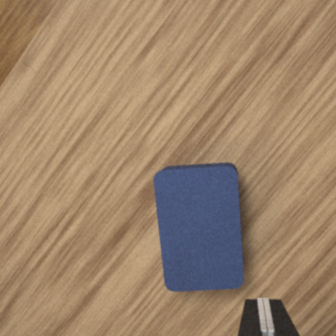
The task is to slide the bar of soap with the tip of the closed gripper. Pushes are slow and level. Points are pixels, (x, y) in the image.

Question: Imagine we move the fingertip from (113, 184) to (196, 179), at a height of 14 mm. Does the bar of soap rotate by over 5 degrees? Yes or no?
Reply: Yes
